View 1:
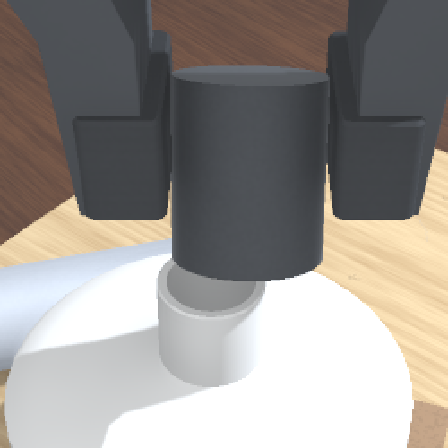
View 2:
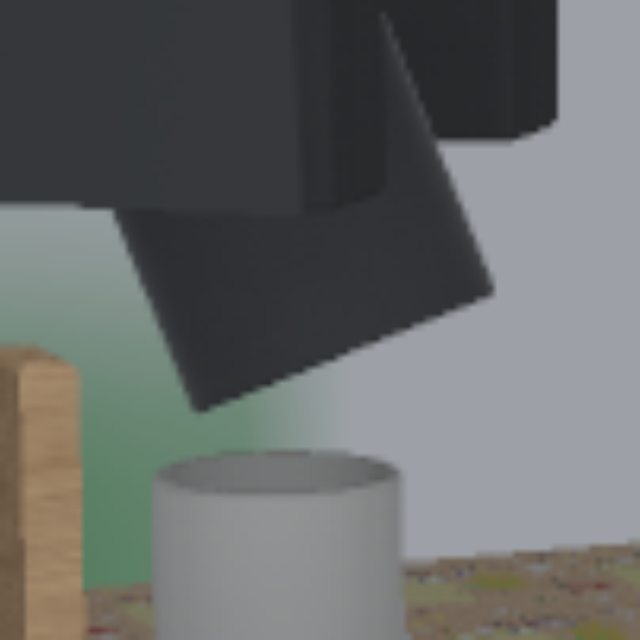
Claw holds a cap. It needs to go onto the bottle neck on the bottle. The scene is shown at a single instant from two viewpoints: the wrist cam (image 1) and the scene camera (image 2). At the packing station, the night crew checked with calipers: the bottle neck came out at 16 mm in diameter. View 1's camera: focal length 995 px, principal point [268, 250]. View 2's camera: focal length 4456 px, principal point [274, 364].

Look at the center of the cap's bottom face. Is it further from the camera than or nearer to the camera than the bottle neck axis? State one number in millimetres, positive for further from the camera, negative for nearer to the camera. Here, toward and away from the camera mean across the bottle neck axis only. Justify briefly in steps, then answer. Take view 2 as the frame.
View 2: bottom at [345, 354], bottle neck at [276, 472]
View 1: bottom at [247, 257], bottle neck at [211, 280]
Let g be the gap along the axis, d the offset away from view 2's camera, and s the offset to the right in view 2
s ≈ 4.5 mm
In view 2 it looks 7.4 mm out along the axis: 0.98 g + 0.18 d = 7.4
In view 1 it looks 5.0 mm across the axis (right is positive): 0.93 d + 0.36 s = 5.0
Solving: g = 6.9 mm, d = 3.6 mm
Final answer: 3.6
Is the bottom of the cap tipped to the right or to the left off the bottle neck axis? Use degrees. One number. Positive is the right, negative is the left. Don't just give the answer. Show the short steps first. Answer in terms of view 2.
Bottom at [345, 354]
10 mm back along its center line: [287, 210]
If it were straight, that would be at [343, 199]
The difference has a component of 56.4 px to the left
At about 15.64 px/mm, that's 56.4 / 15.64 = 3.6 mm
Its back end leans asin(3.6 / 10) = 21° that way, so its bottom points to the right
Final answer: 21
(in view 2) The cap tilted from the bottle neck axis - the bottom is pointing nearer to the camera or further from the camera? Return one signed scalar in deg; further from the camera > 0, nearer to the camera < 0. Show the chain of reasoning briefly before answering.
If it were straight, the cap would be seen about 81° from end-on
It's seen about 90° from end-on
Its back end leans 90 - 81 = 9° further from the camera, so its bottom points nearer to the camera
Final answer: -9
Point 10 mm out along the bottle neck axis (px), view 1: [211, 227]
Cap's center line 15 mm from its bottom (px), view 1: [249, 152]
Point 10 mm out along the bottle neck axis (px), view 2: [274, 316]
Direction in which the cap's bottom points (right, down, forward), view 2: [0.37, 0.93, 0.00]
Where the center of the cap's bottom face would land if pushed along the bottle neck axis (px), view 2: [347, 461]
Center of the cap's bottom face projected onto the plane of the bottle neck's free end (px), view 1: [245, 294]
